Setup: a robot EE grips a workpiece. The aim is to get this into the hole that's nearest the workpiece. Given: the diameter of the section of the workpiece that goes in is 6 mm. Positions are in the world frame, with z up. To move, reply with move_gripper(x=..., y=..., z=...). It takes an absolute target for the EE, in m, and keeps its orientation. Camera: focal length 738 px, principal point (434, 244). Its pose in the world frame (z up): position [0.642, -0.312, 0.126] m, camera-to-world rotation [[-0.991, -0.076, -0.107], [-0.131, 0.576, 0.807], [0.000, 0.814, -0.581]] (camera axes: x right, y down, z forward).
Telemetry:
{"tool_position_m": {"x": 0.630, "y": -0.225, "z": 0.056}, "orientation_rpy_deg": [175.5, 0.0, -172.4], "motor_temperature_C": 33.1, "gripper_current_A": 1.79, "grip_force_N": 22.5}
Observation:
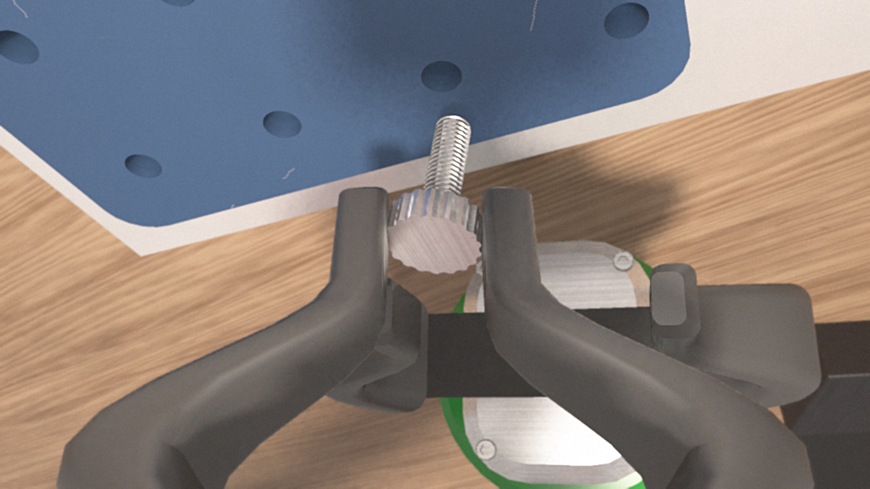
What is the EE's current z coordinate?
0.056
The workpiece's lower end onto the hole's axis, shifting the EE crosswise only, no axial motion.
move_gripper(x=0.632, y=-0.226, z=0.056)
